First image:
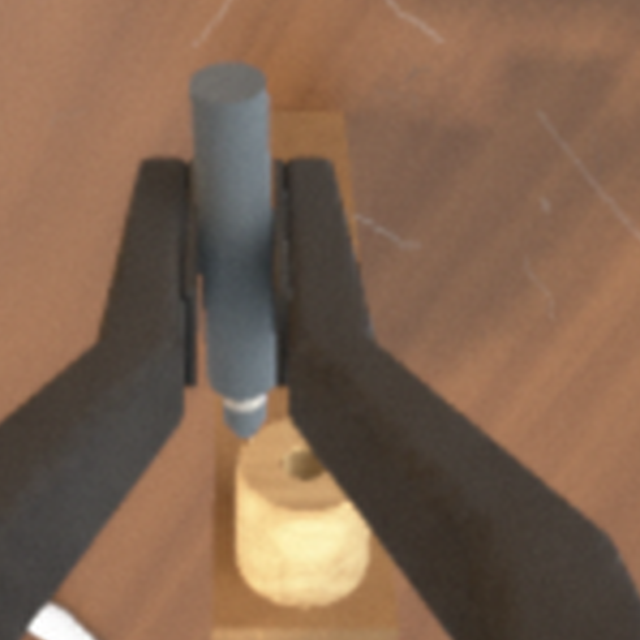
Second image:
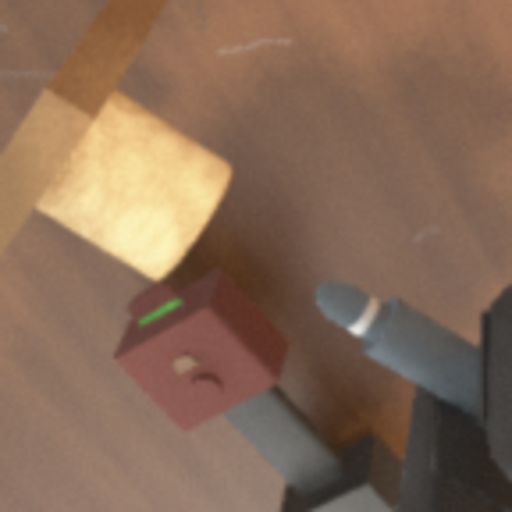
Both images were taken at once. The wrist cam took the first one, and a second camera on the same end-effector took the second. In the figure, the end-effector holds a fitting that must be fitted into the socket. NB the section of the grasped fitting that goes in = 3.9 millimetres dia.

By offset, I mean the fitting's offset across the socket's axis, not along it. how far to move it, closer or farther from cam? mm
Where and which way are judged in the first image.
farther, 8 mm

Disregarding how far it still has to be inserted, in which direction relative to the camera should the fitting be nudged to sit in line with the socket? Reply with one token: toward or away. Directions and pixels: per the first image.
away

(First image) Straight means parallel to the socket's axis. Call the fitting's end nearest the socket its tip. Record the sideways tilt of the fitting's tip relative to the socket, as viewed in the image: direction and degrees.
Right, 2°

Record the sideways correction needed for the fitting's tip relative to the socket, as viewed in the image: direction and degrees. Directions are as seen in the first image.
Left, 2°

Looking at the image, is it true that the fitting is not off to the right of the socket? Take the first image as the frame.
Yes

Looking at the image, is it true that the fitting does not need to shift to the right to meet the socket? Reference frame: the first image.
No

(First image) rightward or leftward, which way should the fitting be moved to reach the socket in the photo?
rightward
